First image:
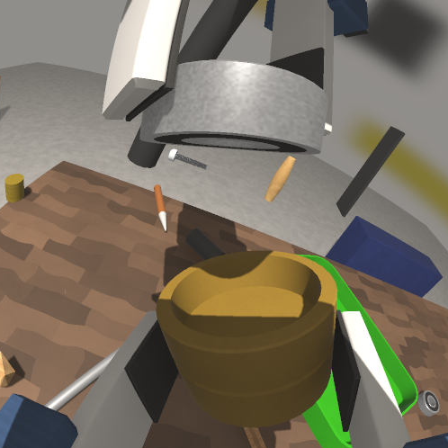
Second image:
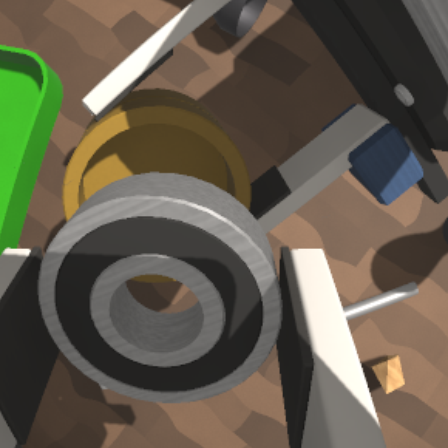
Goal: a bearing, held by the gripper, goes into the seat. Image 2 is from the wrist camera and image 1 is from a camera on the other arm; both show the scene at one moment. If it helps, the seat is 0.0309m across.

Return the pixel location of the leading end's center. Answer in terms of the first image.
(230, 143)
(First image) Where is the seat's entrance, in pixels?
(244, 286)
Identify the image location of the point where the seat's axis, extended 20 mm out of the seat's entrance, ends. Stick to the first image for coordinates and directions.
(233, 186)
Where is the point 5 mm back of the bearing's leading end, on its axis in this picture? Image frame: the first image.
(234, 115)
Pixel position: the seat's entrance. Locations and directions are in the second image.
(157, 202)
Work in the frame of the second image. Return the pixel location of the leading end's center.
(165, 278)
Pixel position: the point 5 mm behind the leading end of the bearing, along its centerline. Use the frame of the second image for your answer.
(160, 297)
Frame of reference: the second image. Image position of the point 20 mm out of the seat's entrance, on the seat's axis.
(162, 252)
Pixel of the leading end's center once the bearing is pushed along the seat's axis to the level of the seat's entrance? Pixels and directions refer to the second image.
(157, 202)
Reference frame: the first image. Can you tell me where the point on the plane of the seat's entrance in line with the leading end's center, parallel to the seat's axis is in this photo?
(244, 286)
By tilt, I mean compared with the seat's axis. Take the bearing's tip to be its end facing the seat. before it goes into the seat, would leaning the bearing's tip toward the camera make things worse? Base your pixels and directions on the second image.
no
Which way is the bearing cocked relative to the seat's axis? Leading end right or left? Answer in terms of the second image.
right
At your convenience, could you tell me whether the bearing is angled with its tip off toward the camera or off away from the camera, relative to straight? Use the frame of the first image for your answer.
Toward
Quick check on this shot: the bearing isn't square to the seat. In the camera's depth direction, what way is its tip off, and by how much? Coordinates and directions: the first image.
Toward the camera, 4°
